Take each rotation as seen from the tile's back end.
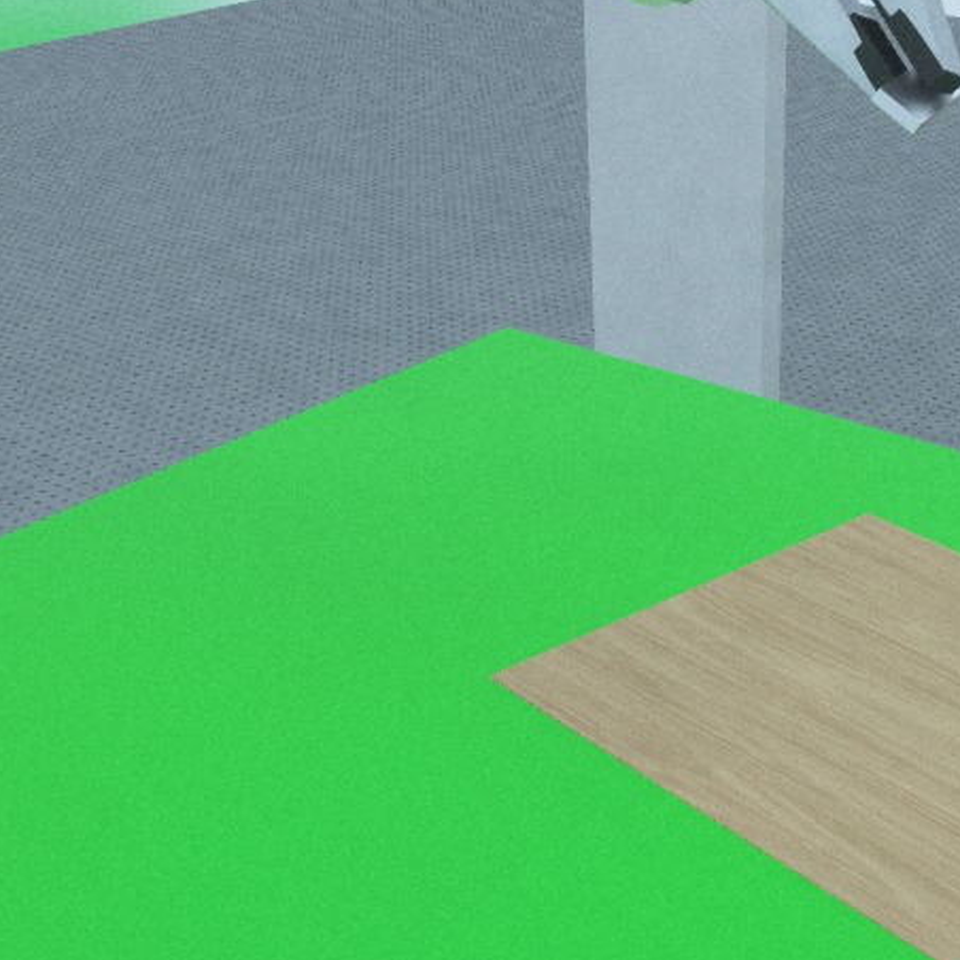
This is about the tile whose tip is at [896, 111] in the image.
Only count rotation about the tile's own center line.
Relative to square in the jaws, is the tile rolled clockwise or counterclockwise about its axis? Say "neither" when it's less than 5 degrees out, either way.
Clockwise
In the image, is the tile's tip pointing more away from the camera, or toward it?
Toward
